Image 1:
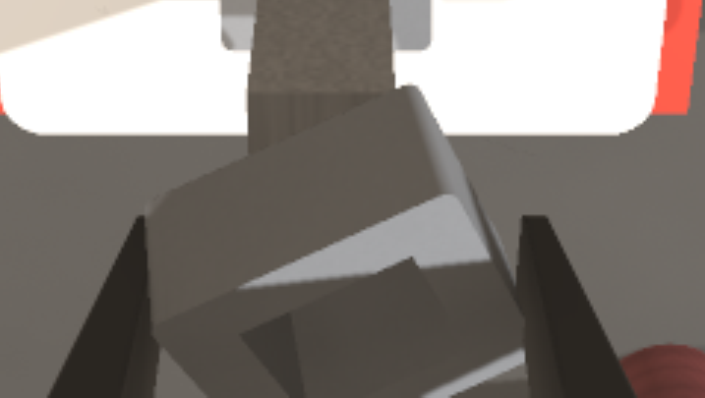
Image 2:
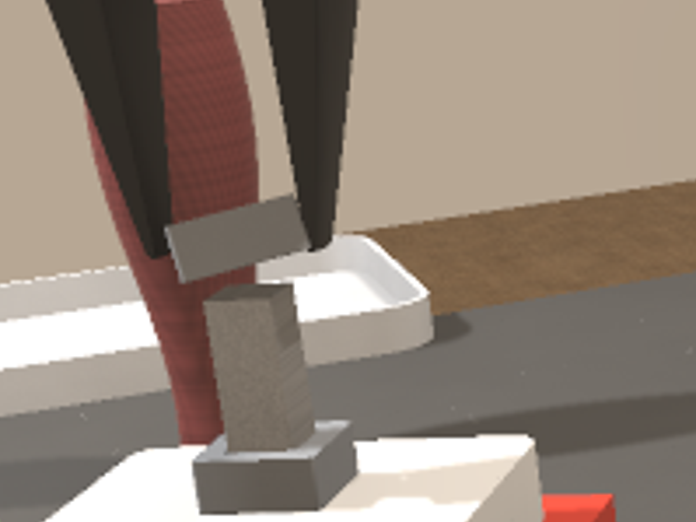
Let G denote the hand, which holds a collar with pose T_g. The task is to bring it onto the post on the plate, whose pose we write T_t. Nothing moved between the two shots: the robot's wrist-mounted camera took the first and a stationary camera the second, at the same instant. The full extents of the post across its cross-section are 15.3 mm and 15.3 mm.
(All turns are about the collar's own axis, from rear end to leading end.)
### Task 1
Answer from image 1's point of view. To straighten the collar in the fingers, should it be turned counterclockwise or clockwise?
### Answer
clockwise
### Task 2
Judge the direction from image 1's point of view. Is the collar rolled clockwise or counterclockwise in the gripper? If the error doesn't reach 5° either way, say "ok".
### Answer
counterclockwise
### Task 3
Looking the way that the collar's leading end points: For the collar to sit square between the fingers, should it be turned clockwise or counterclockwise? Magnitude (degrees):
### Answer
clockwise, 22°
